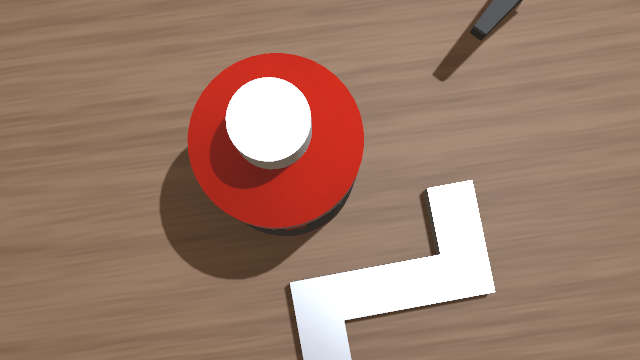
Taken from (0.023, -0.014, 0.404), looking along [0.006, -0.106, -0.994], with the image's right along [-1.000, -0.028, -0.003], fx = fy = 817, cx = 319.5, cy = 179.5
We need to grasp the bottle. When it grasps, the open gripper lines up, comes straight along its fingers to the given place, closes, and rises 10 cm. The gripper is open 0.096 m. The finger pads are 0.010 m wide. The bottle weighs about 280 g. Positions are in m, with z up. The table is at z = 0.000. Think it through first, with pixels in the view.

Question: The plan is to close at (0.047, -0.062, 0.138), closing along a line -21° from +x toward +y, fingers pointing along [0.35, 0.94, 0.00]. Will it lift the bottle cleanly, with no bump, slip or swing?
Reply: Open fingertips: (119, 64) and (388, 172)
Their height above the table: 0.138 m
Way in: clear.
The fingers overlap it by 0.015 m from their tips.
Width at the pads: 0.027 m
Once gripped, the pads press on it head-on.
Weight: about 280 g
Center of mass: (281, 154)
The pads can hold that.
Answer: Yes
